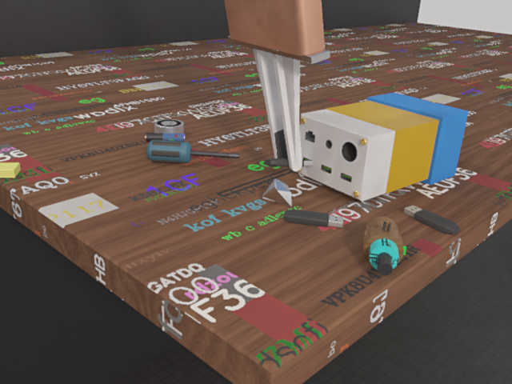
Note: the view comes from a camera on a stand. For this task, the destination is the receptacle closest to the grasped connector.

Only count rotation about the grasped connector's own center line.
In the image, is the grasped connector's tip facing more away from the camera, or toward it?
away
